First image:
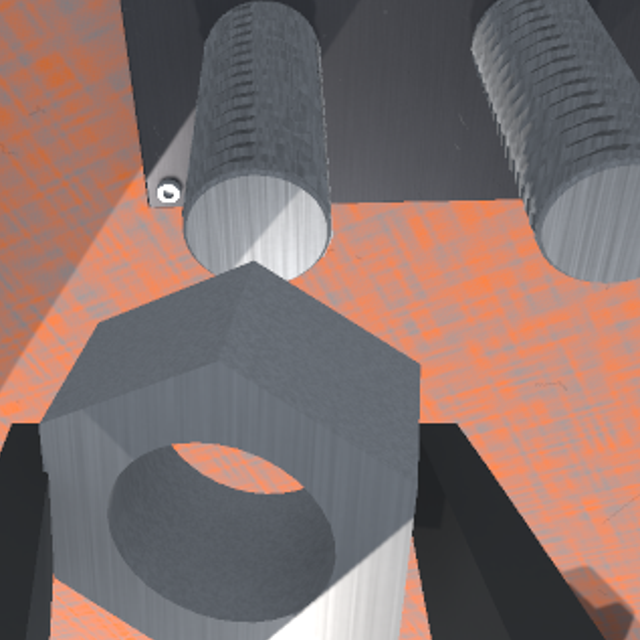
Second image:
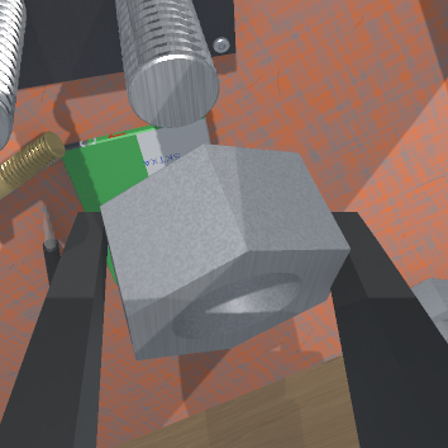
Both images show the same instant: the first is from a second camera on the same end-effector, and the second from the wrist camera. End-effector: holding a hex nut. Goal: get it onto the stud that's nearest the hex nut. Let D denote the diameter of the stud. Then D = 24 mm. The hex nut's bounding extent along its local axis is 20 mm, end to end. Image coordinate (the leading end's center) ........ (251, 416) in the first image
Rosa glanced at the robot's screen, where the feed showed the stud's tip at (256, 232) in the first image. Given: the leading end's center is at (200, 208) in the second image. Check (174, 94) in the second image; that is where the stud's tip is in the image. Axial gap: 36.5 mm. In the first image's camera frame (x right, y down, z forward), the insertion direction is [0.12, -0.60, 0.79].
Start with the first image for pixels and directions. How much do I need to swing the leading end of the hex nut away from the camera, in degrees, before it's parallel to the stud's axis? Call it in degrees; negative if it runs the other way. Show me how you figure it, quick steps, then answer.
Leading end at (251, 416)
20 mm back along its center line: (218, 533)
If it were straight, that would be at (246, 562)
The difference has a component of 20.9 px nearer to the camera
At about 5.46 px/mm, that's 20.9 / 5.46 = 3.8 mm
Its rear end leans asin(3.8 / 20) = 11° that way, so its leading end points further from the camera
=> -11
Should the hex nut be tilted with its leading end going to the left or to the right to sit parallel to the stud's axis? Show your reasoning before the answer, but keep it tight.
Leading end at (251, 416)
20 mm back along its center line: (218, 533)
If it were straight, that would be at (246, 562)
The difference has a component of 28.8 px to the left
At about 9.47 px/mm, that's 28.8 / 9.47 = 3.0 mm
Its rear end leans asin(3.0 / 20) = 9° that way, so its leading end points to the right
=> Left
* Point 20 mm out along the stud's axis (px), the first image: (253, 323)
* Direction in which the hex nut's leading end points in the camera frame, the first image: [0.28, -0.43, 0.86]
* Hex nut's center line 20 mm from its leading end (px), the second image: (237, 305)
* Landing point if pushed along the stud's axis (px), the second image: (174, 94)
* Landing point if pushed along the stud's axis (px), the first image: (256, 232)
